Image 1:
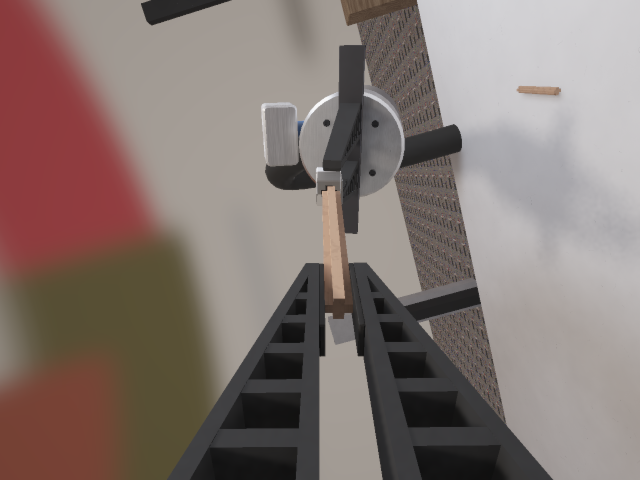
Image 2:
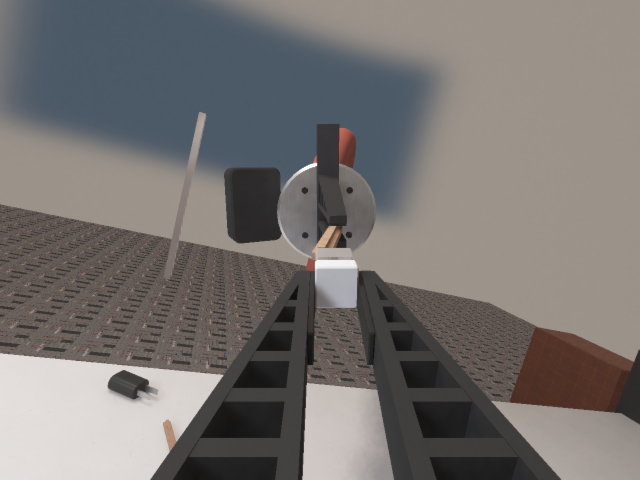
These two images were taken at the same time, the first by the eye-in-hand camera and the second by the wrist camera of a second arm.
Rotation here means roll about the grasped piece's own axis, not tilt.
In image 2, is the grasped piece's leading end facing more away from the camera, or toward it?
Toward
